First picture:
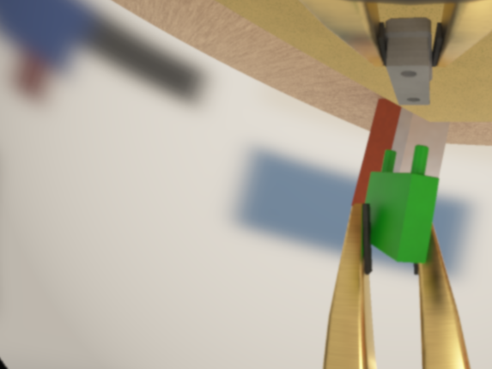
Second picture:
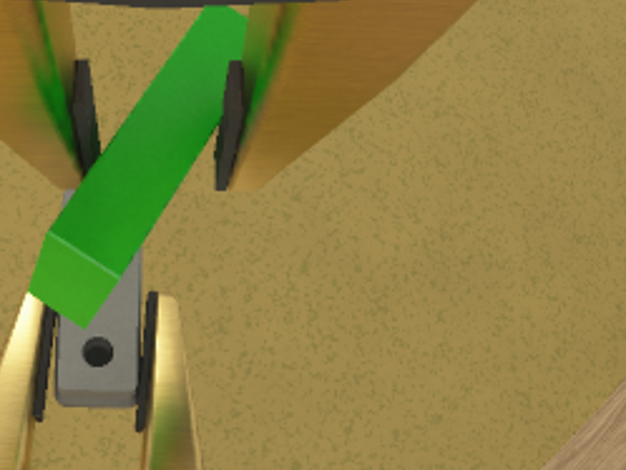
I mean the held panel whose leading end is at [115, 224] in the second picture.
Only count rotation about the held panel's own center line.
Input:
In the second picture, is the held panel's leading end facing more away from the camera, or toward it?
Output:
away
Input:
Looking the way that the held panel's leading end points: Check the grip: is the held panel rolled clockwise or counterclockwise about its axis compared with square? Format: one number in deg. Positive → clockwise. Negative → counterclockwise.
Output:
30
